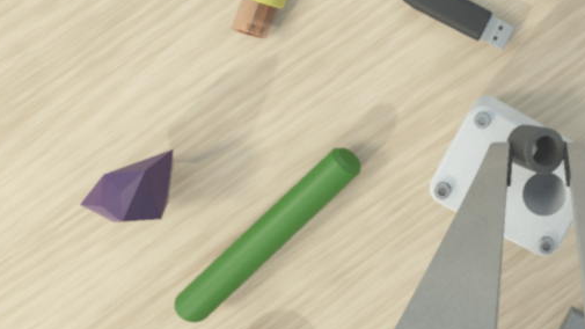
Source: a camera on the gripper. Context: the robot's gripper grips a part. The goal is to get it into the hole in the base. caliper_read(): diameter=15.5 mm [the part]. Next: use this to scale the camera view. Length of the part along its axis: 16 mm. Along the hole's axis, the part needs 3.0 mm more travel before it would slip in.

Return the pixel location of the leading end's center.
(525, 145)
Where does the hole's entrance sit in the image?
(544, 194)
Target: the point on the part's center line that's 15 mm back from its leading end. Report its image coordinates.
(543, 150)
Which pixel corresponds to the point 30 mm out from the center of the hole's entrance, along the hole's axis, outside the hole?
(556, 229)
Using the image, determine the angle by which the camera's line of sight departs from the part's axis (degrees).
26 degrees
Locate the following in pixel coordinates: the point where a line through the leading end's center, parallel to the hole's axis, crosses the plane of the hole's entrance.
(524, 143)
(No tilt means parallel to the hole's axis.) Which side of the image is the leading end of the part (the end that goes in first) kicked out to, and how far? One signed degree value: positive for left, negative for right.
21°
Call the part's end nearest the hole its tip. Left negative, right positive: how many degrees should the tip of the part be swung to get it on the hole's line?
21°
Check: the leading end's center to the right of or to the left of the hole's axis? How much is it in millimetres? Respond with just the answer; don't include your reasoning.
left, 1.3 mm
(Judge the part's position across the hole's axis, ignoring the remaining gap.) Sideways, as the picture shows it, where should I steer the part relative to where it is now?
Further right
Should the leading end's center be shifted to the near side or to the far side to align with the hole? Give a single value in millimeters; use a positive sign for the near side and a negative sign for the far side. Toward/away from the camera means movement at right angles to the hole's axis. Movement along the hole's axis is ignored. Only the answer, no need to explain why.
-21.0
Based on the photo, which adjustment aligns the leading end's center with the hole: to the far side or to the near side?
far side
